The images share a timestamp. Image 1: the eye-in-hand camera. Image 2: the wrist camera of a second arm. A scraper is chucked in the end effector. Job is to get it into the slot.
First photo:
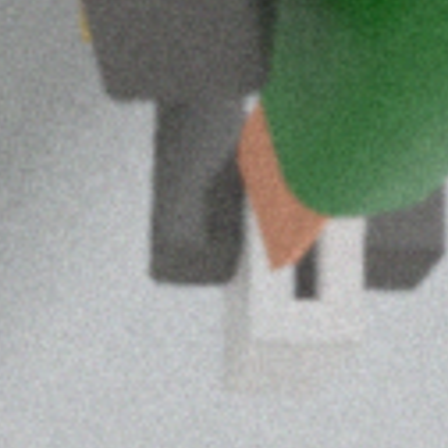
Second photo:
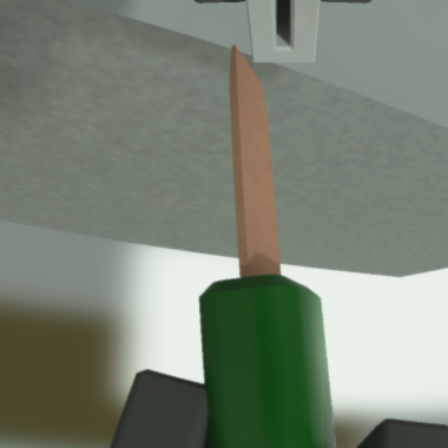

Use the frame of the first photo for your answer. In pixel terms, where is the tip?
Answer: (256, 213)

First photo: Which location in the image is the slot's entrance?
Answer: (306, 228)

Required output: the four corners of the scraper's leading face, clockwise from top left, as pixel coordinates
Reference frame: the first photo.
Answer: (237, 156), (243, 155), (276, 270), (270, 272)

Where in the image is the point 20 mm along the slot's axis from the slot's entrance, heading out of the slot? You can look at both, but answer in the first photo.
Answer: (328, 186)

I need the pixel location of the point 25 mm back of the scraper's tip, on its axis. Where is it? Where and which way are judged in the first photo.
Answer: (300, 145)

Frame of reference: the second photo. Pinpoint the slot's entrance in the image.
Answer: (283, 24)

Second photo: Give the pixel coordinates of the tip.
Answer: (247, 65)

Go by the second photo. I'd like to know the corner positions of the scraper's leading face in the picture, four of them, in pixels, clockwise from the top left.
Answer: (231, 45), (235, 44), (261, 83), (258, 84)

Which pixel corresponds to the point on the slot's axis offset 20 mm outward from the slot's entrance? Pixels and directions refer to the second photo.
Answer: (283, 113)

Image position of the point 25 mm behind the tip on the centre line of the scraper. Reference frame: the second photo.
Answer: (255, 190)

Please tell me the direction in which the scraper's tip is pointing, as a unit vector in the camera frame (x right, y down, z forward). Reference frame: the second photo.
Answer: [-0.09, -0.93, 0.35]

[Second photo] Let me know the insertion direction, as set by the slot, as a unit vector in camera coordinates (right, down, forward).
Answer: [0.00, -0.95, 0.32]

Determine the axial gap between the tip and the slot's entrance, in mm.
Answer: 9.4

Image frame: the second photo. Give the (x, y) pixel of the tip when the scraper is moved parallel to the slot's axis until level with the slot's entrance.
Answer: (249, 26)

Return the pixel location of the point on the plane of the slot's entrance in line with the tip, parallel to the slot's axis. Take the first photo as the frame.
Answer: (250, 231)

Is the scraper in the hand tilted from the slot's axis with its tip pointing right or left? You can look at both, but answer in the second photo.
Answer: Left

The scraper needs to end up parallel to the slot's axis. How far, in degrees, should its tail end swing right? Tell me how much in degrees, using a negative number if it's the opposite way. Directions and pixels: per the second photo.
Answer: -4.9

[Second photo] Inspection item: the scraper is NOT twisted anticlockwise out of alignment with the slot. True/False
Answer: False

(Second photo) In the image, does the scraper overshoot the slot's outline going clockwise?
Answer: No.

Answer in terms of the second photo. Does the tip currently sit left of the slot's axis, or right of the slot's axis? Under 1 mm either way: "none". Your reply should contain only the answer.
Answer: Left

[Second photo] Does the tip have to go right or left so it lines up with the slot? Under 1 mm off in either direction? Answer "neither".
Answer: Right

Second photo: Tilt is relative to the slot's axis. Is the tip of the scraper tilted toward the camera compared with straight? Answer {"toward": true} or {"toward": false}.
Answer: {"toward": false}

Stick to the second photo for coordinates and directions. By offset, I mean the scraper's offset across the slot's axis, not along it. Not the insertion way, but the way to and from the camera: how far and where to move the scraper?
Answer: 1.0 mm closer to the camera
